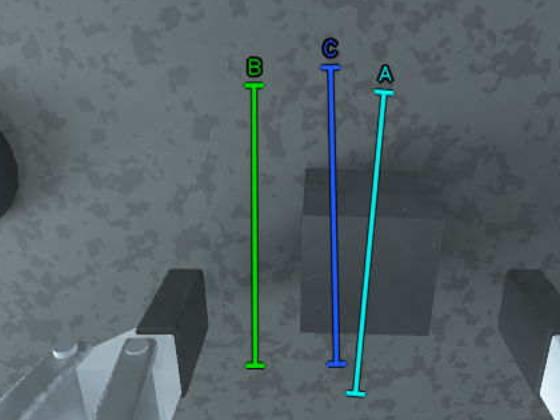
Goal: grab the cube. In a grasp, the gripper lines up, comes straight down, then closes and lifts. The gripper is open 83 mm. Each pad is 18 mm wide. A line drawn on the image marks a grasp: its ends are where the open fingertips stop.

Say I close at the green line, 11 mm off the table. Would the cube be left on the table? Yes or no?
Yes
